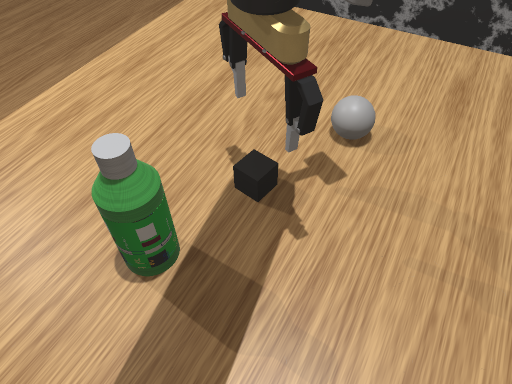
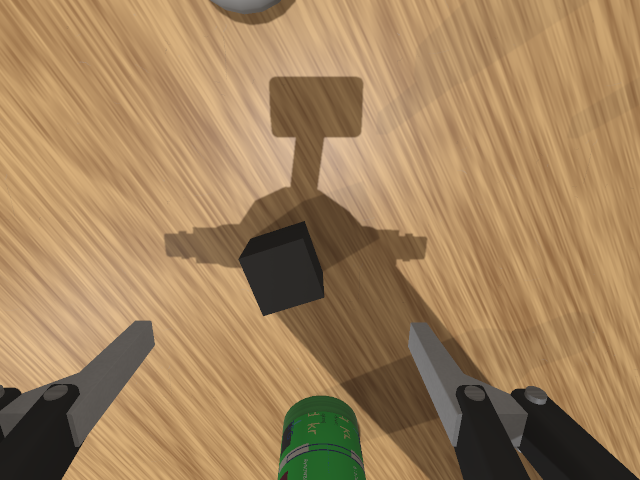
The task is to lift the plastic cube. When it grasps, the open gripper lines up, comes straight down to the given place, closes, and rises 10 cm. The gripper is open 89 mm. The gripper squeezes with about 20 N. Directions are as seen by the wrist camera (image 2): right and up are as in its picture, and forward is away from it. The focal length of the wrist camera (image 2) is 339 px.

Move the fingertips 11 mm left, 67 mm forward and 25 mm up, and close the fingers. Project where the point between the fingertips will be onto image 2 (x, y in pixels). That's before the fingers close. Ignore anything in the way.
(275, 255)

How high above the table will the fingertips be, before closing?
26 mm

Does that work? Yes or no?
Yes
